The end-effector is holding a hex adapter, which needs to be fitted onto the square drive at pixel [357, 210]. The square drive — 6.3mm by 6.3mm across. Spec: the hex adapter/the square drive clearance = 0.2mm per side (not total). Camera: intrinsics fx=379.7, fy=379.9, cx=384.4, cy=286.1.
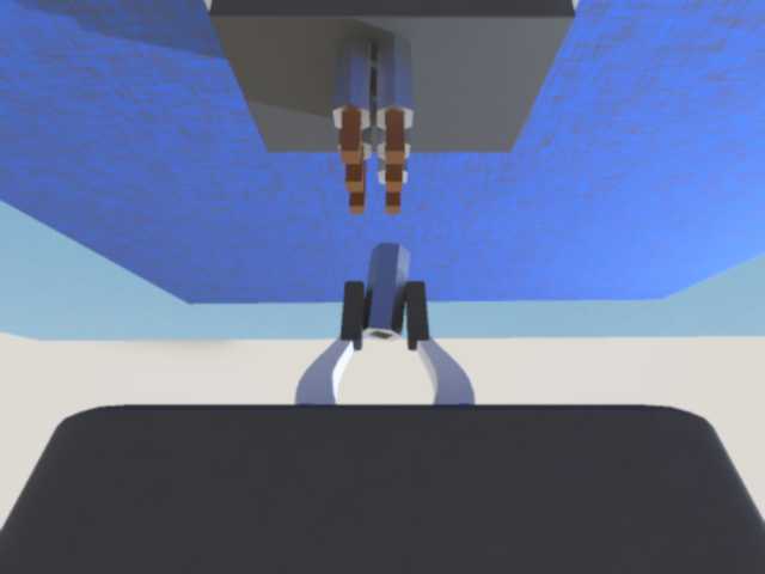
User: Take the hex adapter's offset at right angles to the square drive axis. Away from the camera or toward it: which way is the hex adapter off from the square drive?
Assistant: toward
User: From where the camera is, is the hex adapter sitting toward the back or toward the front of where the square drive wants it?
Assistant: front
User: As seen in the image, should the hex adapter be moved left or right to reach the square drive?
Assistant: Left
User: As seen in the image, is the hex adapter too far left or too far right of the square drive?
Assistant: Too far right
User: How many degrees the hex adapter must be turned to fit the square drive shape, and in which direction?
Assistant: 26° counterclockwise
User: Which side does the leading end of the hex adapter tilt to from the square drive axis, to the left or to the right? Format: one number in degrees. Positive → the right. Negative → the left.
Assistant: 6
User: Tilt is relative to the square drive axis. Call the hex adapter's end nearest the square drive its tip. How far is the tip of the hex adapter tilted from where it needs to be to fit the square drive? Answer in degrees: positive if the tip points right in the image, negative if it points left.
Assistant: +6°
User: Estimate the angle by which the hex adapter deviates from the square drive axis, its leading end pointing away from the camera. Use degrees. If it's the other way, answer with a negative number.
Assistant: 5
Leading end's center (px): (390, 251)
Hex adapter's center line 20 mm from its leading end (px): (384, 302)
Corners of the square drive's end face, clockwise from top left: (348, 206), (364, 206), (365, 214), (350, 214)
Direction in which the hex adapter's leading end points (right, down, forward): [0.11, -0.91, 0.41]
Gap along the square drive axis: 24.3 mm
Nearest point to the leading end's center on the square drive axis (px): (355, 264)
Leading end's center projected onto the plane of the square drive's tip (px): (390, 192)
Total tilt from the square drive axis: 8°
